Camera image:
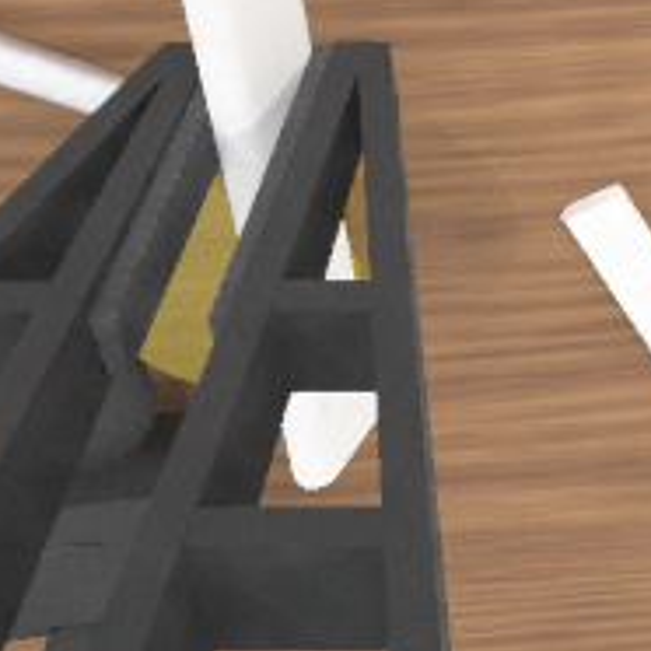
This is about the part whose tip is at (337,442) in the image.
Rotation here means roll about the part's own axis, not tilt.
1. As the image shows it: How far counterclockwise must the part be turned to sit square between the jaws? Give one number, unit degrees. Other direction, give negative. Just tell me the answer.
+19

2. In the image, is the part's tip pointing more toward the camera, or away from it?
Away

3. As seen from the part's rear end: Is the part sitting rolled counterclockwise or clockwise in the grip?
Clockwise

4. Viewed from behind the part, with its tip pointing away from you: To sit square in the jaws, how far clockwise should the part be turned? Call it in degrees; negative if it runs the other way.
-19

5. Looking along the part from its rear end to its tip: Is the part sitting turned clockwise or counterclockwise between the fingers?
Clockwise
